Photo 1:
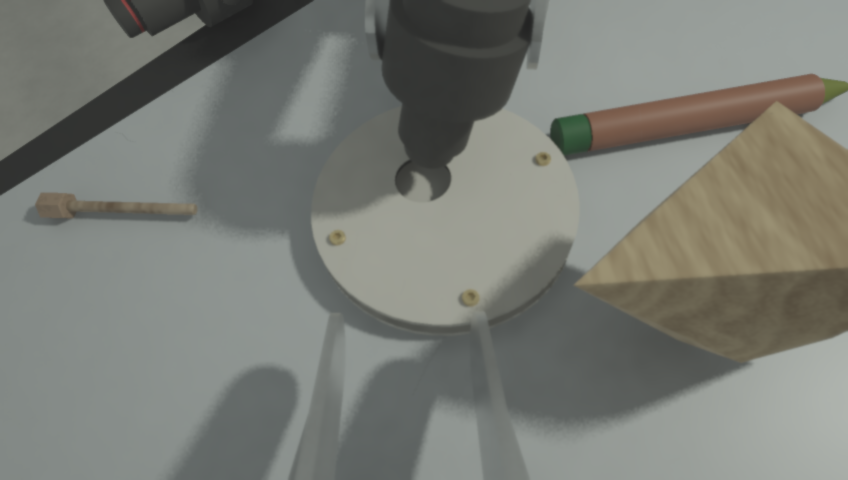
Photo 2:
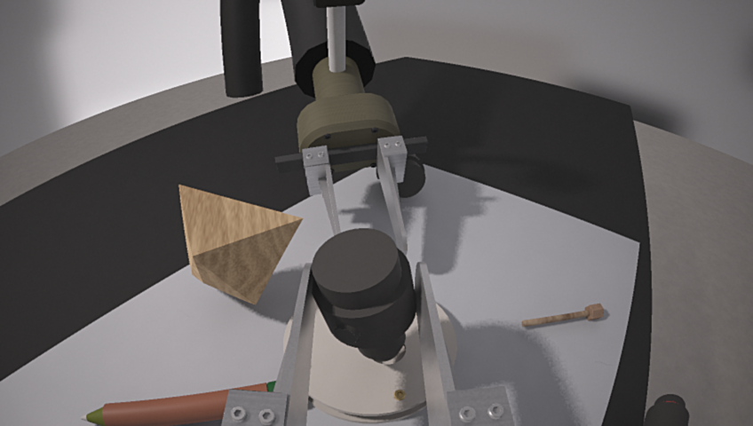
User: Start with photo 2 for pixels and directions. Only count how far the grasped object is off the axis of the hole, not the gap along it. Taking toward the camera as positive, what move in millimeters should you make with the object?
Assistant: -6 mm
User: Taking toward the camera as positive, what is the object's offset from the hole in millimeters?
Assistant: 6 mm
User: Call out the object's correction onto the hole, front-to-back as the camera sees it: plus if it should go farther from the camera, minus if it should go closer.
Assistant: +6 mm
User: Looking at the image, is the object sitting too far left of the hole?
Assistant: Yes
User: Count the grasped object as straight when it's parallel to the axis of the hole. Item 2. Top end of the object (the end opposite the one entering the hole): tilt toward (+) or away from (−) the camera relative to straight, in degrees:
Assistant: 8°
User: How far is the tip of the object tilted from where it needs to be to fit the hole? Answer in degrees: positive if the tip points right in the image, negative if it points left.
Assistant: +11°
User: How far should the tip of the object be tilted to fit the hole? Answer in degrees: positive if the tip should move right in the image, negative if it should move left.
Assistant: -11°
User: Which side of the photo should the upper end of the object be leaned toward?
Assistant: The right.
